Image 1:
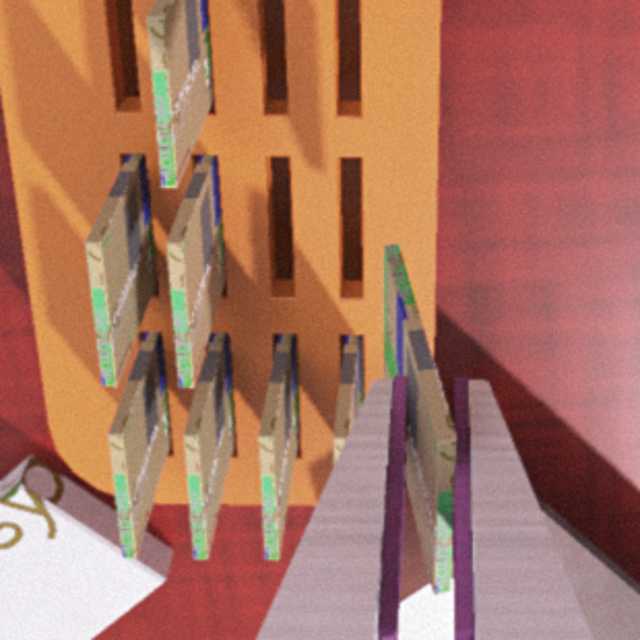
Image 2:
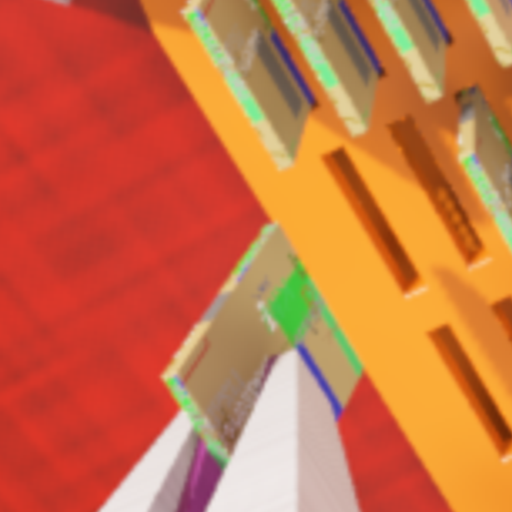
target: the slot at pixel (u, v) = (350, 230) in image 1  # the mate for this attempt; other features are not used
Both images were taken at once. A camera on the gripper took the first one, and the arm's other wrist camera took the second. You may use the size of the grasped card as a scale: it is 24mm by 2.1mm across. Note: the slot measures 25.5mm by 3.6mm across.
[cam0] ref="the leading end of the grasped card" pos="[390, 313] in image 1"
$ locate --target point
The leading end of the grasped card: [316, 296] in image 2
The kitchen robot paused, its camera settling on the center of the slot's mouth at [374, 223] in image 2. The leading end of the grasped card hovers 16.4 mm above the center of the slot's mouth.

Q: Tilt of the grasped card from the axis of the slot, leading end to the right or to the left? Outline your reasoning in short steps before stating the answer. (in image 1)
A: Leading end at [390, 313]
30 mm back along its center line: [440, 505]
If it were straight, that would be at [377, 503]
The difference has a component of 63.9 px to the right
At about 9.01 px/mm, that's 63.9 / 9.01 = 7.1 mm
Its tail end leans asin(7.1 / 30) = 14° that way, so its leading end points to the left
Final answer: Left
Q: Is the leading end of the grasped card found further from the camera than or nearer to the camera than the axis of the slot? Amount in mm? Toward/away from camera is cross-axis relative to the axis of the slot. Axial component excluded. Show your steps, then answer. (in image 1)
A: Image 1: leading end at [390, 313], slot at [350, 230]
Image 2: leading end at [316, 296], slot at [374, 223]
Let g be the gap along the axis, d the offset away from image 1's camera, and s the offset to the right in image 1
s ≈ 6.9 mm
In image 1 it looks 10.1 mm out along the axis: 0.6 g + 0.8 d - 0.03 s = 10.1
In image 2 it looks 10.6 mm out along the axis: 0.48 g - 0.75 d + 0.45 s = 10.6
Solving: g = 16.5 mm, d = 0.5 mm
Final answer: 0.5 mm further
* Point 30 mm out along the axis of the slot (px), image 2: [357, 339]
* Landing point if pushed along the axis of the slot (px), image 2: [329, 236]
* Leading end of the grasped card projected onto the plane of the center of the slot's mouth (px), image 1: [396, 237]
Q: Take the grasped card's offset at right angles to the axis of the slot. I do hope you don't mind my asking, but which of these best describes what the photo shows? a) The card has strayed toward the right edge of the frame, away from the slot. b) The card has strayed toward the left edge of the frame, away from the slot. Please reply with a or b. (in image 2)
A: b
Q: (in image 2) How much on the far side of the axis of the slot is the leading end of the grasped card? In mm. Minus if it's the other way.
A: 3.3
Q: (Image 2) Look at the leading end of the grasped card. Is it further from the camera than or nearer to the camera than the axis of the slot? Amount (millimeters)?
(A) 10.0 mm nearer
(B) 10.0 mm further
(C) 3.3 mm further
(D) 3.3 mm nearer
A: C
